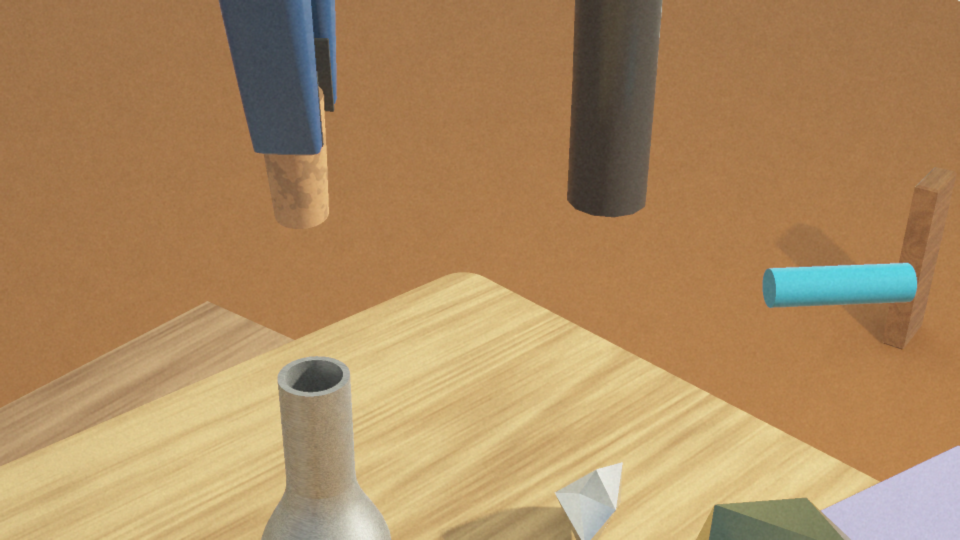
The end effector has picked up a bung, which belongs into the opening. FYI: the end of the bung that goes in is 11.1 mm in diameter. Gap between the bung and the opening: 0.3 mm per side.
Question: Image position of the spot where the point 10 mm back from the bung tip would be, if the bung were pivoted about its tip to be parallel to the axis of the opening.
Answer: (298, 164)

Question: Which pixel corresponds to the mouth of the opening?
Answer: (313, 375)

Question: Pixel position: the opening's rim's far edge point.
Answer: (312, 360)

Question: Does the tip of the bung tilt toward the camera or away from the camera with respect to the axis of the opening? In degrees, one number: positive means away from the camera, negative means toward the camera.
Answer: 9

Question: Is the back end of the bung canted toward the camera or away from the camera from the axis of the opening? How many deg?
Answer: Toward, 9 deg

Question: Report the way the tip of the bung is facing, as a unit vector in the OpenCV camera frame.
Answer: [0.00, 0.80, 0.61]

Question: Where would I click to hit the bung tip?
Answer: (301, 213)

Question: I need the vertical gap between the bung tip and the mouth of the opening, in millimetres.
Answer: 36.0 mm

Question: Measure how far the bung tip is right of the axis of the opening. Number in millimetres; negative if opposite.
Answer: -0.1

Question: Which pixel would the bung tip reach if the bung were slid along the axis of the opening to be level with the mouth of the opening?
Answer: (313, 375)

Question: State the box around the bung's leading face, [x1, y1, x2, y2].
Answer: [274, 198, 328, 229]

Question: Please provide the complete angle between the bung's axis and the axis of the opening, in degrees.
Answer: 9 deg

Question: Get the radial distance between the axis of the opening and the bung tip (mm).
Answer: 0.1 mm
